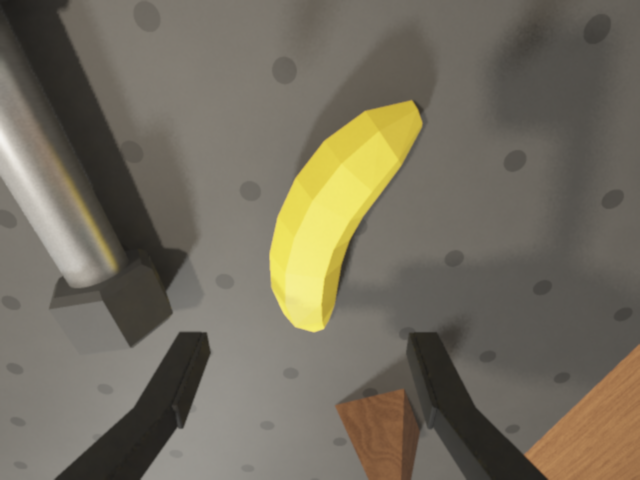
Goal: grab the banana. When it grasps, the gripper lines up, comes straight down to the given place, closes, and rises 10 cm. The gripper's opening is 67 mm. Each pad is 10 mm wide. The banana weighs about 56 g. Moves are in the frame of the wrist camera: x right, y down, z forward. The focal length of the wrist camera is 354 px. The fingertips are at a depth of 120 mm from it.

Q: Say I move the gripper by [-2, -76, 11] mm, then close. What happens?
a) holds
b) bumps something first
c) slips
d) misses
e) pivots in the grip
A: b

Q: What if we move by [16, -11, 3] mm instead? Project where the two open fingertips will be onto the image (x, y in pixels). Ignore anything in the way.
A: [259, 307] and [452, 307]

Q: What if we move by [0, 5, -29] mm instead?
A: [174, 391] and [434, 392]

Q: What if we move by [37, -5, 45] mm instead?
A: [320, 304] and [463, 304]

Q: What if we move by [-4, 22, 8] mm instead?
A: [204, 398] and [389, 398]

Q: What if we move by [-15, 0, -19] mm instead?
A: [134, 361] and [369, 361]

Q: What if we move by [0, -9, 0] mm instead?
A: [209, 315] and [407, 316]

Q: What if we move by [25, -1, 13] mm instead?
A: [285, 329] and [463, 329]
